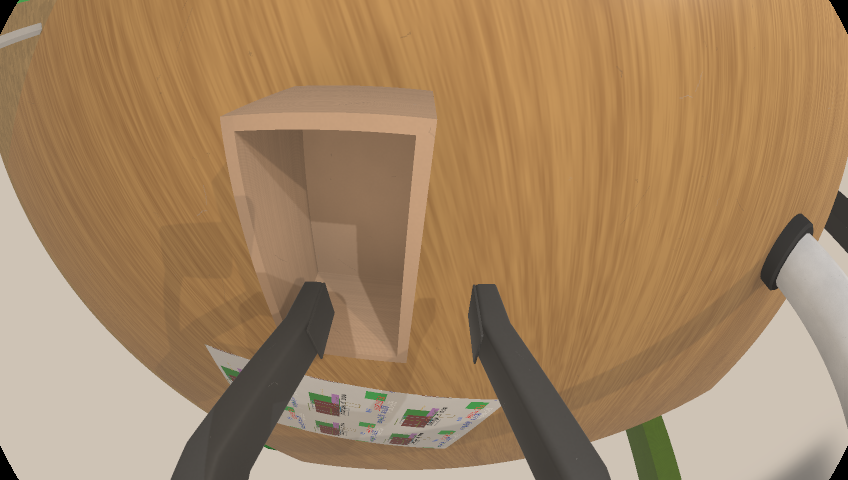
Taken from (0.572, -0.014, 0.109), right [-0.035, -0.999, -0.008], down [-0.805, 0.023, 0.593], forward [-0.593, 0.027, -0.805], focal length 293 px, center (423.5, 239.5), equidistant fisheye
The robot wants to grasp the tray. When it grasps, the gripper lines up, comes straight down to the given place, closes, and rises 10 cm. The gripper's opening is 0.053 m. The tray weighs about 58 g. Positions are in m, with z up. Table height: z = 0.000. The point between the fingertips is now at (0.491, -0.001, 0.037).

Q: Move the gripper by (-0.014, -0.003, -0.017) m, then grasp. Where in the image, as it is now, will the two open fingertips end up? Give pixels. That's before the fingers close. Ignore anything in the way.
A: (353, 291) and (471, 293)

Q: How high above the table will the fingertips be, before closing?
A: 0.020 m

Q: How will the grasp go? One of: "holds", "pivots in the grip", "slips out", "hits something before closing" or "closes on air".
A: hits something before closing
